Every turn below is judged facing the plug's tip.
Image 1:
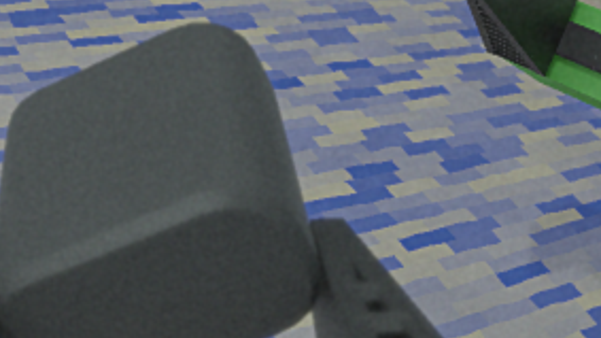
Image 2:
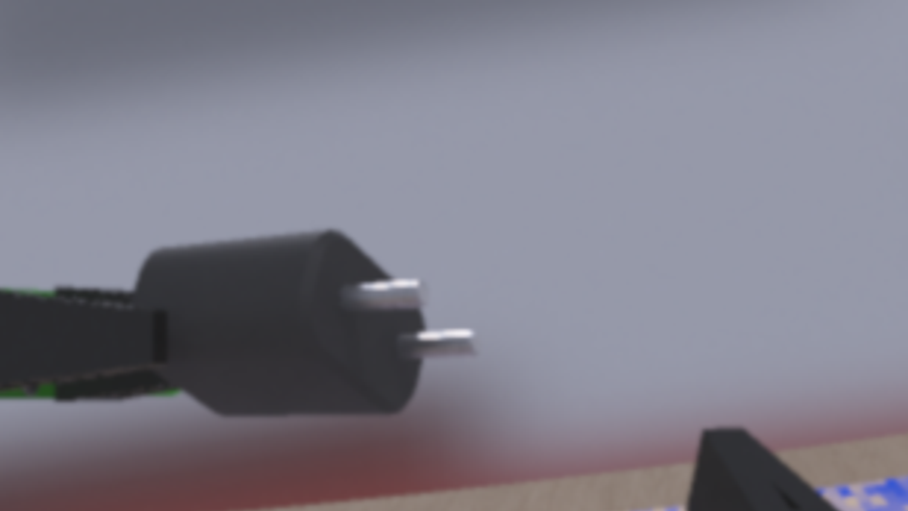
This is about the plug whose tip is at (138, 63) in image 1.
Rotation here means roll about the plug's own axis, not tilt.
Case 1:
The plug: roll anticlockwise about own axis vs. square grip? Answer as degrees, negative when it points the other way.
-25
